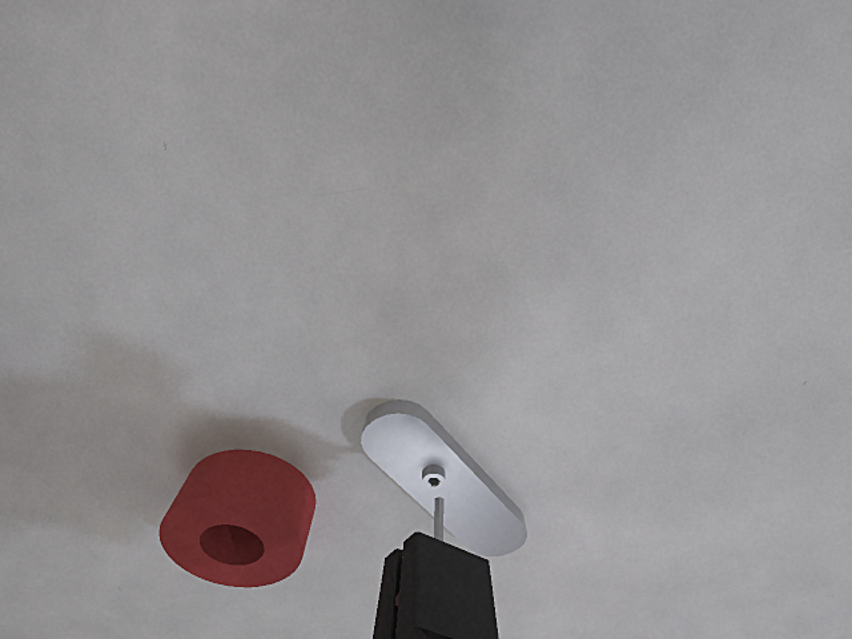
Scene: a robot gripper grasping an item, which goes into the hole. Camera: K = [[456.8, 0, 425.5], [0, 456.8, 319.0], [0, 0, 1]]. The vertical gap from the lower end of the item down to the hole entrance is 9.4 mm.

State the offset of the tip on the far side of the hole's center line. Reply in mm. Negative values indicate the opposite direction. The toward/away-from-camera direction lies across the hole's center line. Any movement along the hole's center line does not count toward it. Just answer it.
-3.1
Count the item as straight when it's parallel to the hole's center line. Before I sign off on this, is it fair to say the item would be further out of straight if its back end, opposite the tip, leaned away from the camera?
Yes
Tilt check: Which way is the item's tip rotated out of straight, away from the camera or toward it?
The tip is rotated 5° toward the camera.
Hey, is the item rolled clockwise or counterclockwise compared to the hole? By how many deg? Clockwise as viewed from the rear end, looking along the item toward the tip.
Hard to tell from this view: probably between 6 degrees counterclockwise and 52 degrees counterclockwise. A closer look or another angle would help.
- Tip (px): [439, 499]
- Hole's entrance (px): [433, 482]
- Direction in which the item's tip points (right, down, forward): [0.04, -0.55, 0.83]
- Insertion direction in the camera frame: [0.01, -0.48, 0.88]
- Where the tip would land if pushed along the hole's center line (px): [438, 475]
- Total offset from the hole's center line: 3.5 mm
